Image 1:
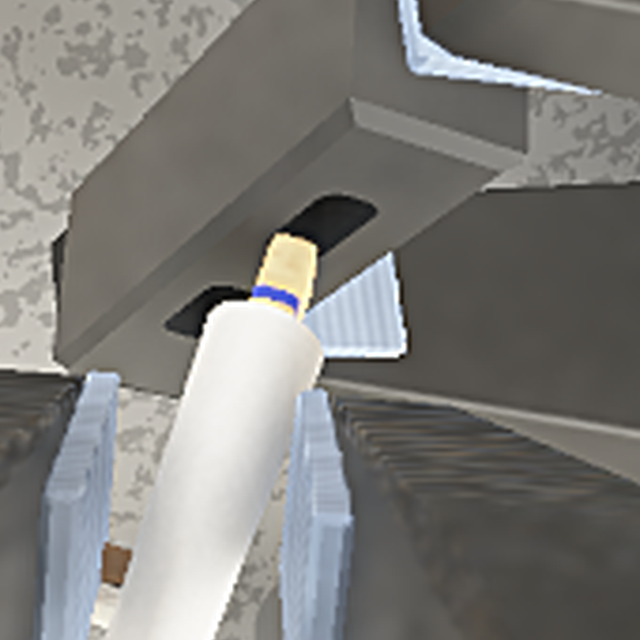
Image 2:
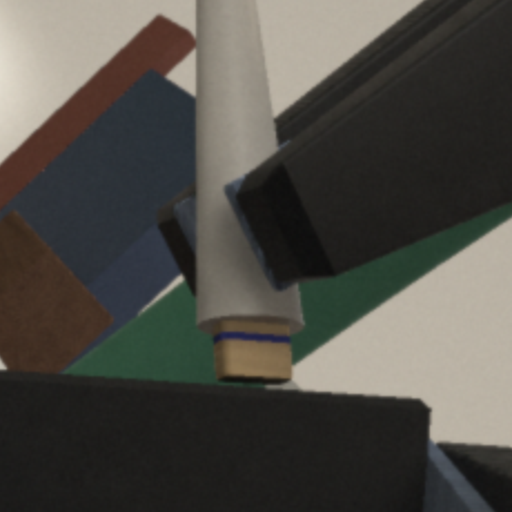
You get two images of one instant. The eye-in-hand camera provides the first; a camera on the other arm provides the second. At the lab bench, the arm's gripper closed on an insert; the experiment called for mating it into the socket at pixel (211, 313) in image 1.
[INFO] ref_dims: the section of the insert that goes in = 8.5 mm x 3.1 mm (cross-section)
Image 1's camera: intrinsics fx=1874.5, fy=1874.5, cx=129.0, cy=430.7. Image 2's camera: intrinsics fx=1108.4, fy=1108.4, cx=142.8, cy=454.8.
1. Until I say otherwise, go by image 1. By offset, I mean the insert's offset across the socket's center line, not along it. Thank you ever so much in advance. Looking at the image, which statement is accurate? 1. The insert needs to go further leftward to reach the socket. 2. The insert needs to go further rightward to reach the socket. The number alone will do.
1
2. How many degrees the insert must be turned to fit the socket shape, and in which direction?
25° clockwise
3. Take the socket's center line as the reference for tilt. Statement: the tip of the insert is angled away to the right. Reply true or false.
true
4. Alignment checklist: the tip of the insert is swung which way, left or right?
right
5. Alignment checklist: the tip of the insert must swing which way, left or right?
left
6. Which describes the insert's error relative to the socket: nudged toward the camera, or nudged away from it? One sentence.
It's nudged toward the camera.
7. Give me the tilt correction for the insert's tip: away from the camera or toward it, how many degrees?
Away from the camera, 2°
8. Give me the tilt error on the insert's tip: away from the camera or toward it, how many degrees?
Toward the camera, 2°
